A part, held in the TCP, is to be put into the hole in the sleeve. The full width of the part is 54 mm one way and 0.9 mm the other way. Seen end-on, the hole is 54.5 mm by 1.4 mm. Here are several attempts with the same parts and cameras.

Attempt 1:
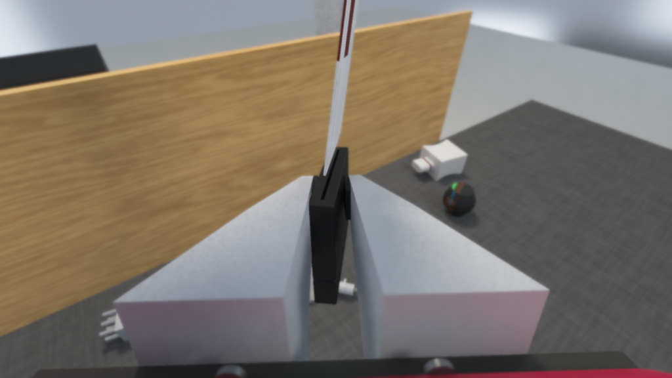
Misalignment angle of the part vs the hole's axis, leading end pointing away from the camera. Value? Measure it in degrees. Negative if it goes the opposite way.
1
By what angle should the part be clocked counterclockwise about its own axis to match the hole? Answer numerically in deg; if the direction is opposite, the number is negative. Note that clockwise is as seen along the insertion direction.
0
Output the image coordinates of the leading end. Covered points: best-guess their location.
[333, 151]
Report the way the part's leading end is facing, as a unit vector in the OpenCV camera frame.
[-0.12, 0.87, 0.47]
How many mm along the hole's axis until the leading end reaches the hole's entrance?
5.5 mm

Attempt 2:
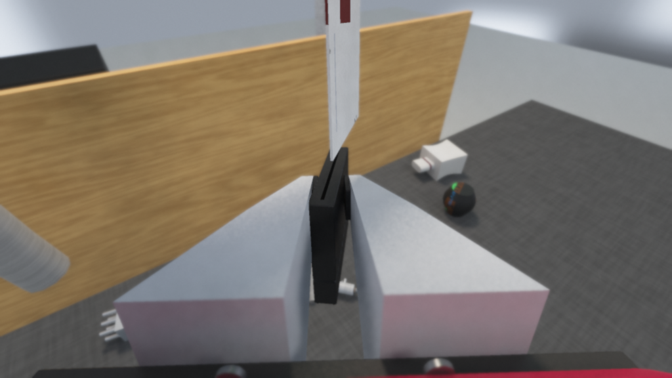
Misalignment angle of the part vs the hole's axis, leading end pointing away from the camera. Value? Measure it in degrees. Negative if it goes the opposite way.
2
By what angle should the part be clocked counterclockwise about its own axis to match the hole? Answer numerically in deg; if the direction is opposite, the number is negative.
6
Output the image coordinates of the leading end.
[347, 134]
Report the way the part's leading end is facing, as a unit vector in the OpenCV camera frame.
[0.02, 0.87, 0.50]
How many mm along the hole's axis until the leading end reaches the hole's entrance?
16.4 mm

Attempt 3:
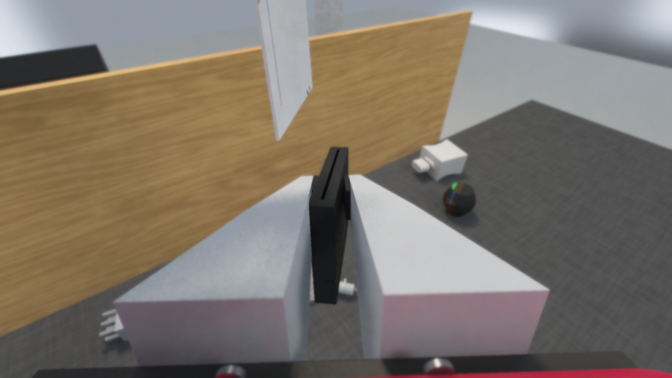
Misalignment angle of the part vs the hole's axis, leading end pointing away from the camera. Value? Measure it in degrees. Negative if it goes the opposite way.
7
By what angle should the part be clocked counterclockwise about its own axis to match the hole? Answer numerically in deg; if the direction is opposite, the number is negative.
0
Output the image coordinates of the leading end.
[298, 109]
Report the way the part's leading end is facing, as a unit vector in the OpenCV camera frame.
[0.04, 0.83, 0.56]
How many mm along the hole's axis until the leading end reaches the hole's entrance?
30.2 mm
